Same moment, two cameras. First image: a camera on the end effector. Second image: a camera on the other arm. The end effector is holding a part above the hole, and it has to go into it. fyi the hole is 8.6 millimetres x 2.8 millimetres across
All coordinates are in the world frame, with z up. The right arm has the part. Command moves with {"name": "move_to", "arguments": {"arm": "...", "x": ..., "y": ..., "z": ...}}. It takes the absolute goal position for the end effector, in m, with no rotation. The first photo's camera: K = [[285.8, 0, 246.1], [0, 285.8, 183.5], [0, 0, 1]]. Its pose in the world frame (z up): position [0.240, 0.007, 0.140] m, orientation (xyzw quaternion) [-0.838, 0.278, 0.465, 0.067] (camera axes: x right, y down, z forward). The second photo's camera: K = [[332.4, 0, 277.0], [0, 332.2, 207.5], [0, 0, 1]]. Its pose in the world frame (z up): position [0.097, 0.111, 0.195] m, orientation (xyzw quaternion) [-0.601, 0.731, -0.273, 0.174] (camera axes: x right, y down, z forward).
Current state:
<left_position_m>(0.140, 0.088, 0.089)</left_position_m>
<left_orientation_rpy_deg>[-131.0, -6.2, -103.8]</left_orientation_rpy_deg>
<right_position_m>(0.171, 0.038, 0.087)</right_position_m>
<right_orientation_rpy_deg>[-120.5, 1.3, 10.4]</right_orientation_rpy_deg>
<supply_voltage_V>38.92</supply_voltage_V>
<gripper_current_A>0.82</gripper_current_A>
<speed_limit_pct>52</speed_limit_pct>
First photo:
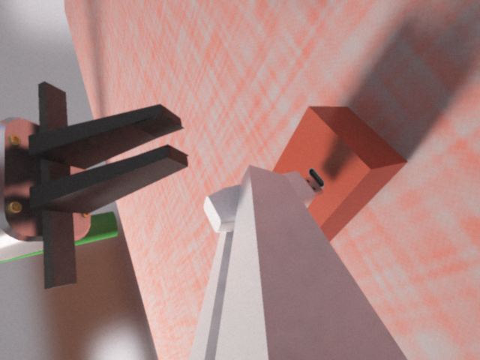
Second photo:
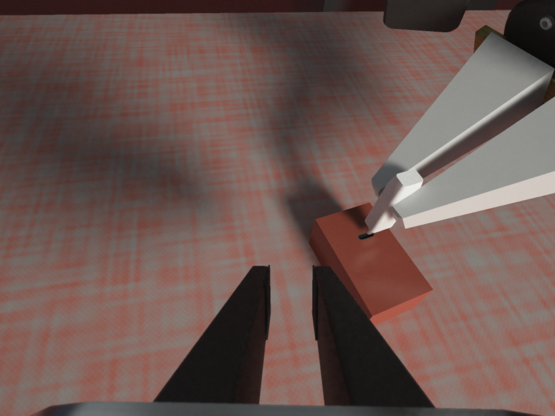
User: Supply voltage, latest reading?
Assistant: 38.92 V
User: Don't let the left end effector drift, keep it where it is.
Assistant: {"name": "move_to", "arguments": {"arm": "left", "x": 0.140, "y": 0.088, "z": 0.089}}
